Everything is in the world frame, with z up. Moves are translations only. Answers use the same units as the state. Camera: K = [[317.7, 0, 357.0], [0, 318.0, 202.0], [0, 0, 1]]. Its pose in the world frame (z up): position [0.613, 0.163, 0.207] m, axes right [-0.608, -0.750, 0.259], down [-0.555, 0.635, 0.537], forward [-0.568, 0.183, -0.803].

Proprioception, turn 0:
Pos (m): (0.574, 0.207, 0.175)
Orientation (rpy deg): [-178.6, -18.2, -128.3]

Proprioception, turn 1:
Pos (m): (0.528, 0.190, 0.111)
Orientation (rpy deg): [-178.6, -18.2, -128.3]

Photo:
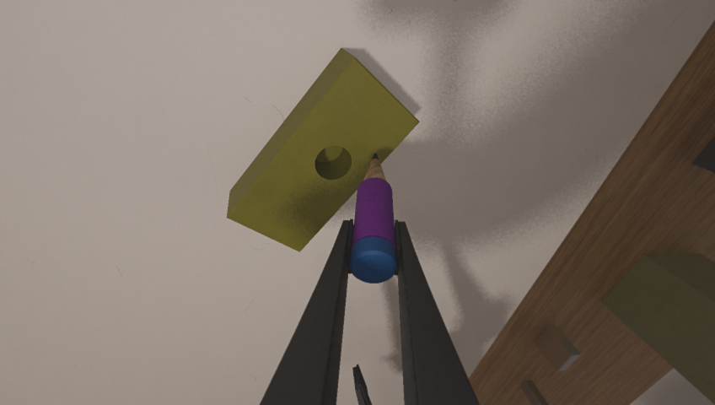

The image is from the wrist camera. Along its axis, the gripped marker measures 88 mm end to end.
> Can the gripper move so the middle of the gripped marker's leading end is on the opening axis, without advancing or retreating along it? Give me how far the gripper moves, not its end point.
(0.013, 0.021, 0.000)
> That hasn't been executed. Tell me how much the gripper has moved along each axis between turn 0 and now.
(-0.046, -0.017, -0.064)
